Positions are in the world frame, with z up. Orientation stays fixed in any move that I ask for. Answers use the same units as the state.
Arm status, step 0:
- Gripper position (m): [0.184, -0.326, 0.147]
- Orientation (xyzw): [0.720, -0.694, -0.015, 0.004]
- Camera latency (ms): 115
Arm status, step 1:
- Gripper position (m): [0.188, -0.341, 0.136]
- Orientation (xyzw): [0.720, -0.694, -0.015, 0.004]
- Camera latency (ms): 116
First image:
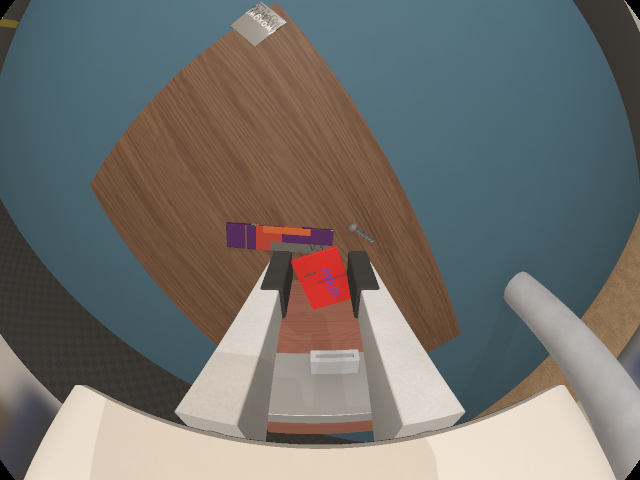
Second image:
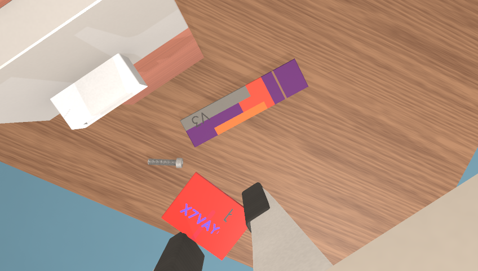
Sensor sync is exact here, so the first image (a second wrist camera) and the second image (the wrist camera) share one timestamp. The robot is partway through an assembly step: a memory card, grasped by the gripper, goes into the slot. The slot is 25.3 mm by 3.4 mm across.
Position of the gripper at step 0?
[0.184, -0.326, 0.147]
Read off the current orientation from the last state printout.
[0.720, -0.694, -0.015, 0.004]
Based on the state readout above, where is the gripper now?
[0.188, -0.341, 0.136]
